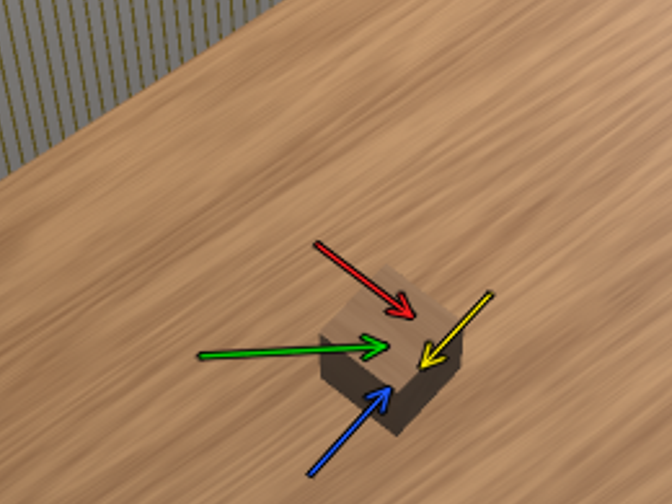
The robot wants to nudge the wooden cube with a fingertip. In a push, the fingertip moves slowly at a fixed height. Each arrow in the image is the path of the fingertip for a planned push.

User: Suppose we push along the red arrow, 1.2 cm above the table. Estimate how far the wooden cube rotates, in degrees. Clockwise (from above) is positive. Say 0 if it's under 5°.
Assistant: 33
